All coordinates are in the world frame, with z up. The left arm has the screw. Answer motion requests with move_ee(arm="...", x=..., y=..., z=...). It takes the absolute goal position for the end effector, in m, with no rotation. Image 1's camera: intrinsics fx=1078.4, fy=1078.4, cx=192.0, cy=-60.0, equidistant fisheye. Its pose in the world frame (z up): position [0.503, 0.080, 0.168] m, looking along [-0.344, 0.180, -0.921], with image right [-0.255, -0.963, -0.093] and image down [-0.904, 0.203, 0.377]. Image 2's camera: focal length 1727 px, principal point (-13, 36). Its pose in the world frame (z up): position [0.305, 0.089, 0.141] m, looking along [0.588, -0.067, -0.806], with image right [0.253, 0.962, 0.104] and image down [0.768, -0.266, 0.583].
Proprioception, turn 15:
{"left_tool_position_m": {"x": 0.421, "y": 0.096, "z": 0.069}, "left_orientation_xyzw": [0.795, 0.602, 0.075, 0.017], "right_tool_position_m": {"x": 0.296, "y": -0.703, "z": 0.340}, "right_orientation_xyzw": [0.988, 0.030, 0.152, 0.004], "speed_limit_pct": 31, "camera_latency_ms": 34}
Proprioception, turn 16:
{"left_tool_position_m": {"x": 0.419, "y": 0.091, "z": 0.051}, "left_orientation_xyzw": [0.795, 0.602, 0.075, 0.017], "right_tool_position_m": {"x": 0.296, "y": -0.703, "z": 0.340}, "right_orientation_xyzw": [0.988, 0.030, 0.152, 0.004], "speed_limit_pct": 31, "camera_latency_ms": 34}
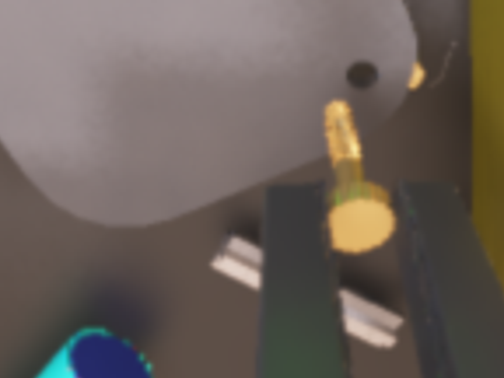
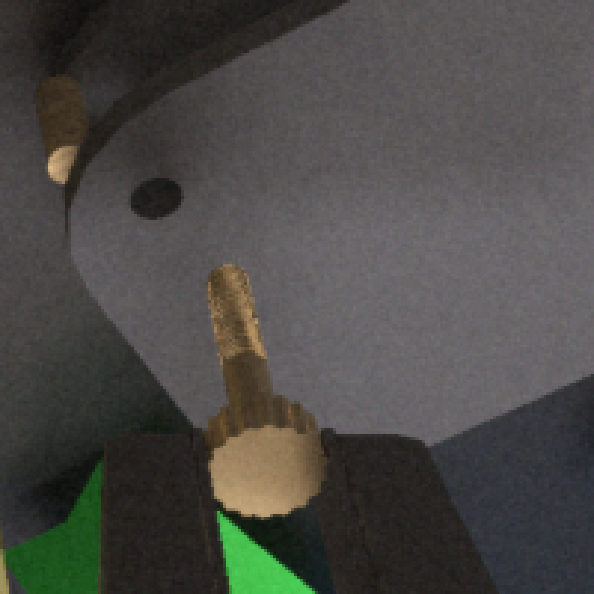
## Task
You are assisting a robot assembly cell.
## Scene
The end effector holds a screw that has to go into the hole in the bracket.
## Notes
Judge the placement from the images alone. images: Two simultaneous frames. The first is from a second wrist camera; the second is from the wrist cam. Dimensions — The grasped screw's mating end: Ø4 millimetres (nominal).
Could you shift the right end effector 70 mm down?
move_ee(arm="right", x=0.296, y=-0.703, z=0.270)
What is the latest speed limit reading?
31%
